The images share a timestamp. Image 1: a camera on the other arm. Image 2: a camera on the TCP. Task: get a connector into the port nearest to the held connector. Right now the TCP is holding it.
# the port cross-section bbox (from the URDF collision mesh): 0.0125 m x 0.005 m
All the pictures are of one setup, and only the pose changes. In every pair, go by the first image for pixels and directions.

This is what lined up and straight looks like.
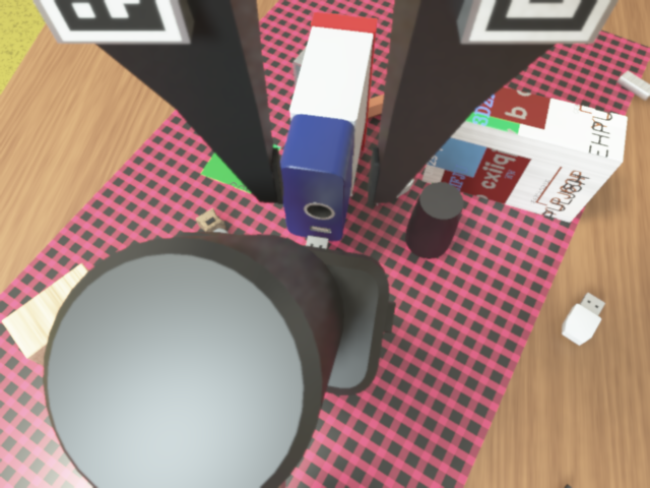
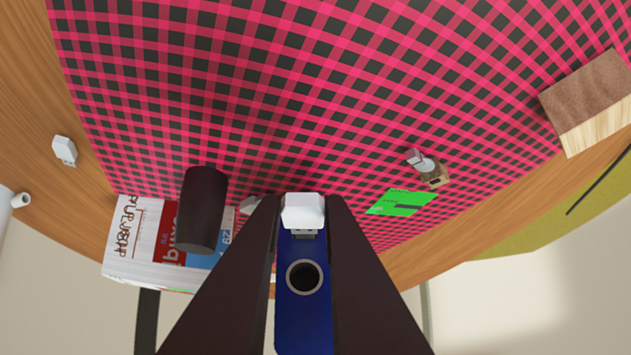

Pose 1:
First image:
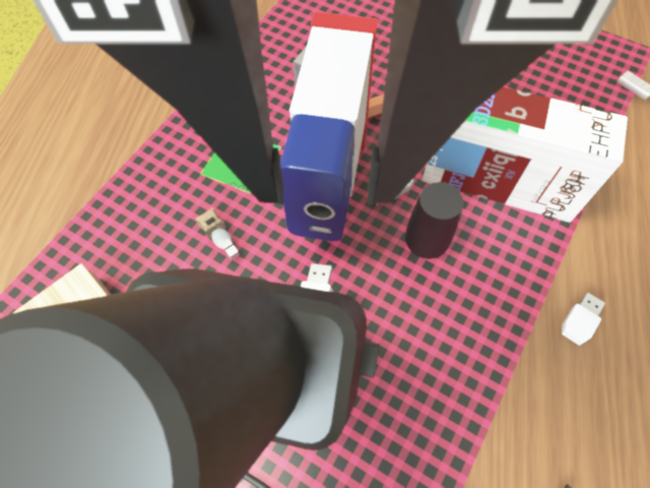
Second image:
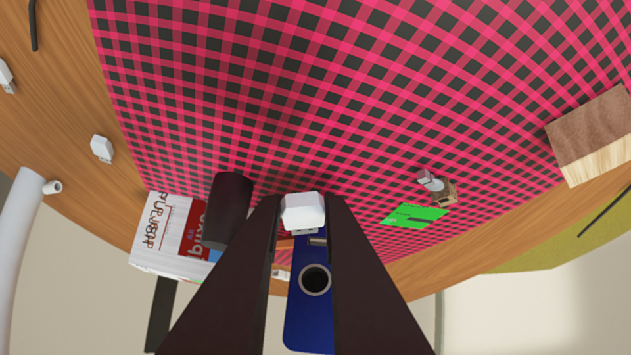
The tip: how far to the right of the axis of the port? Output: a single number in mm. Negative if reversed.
5.5
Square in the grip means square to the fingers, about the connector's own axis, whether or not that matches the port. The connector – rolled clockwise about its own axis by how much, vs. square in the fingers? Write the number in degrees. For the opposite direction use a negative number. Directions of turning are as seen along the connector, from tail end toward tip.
-7
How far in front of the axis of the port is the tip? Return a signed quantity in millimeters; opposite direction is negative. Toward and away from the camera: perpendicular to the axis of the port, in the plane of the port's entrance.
2.8
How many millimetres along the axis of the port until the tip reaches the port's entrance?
24.3 mm

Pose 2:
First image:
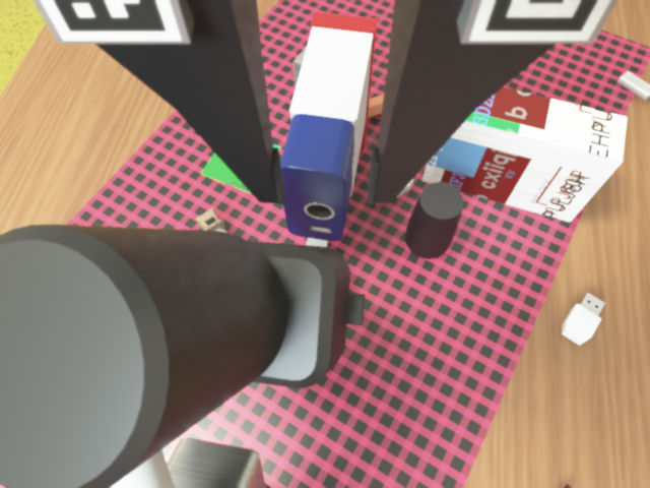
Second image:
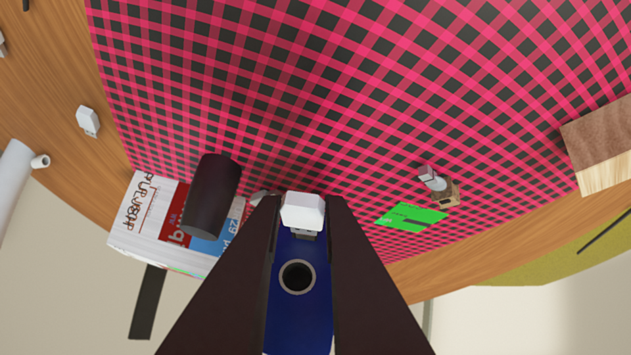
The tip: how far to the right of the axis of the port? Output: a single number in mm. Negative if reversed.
0.0
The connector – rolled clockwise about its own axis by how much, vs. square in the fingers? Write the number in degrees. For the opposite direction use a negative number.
9
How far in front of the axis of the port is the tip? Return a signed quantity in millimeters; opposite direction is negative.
0.0
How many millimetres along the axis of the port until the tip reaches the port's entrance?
7.6 mm

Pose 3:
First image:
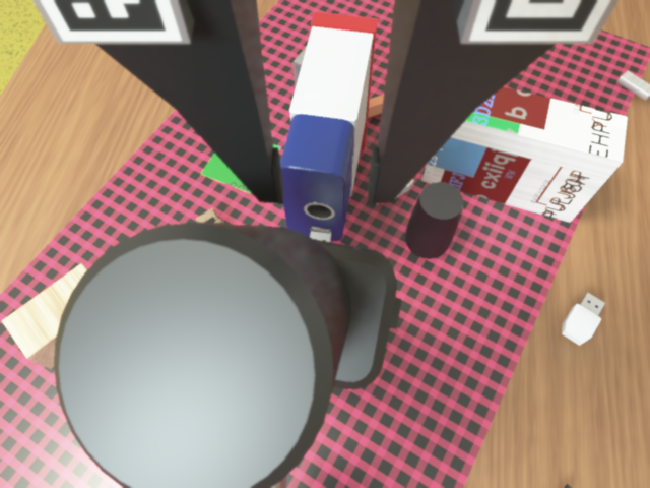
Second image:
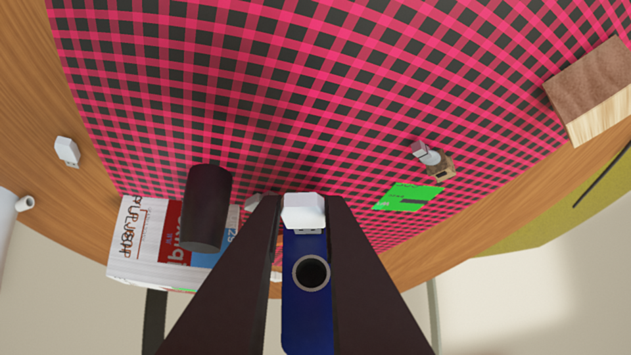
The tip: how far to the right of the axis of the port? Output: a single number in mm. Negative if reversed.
1.0
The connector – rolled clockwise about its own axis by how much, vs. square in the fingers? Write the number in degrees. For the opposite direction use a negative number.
0
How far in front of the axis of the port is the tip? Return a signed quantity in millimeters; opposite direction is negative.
1.3
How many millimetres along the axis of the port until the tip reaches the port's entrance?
3.4 mm
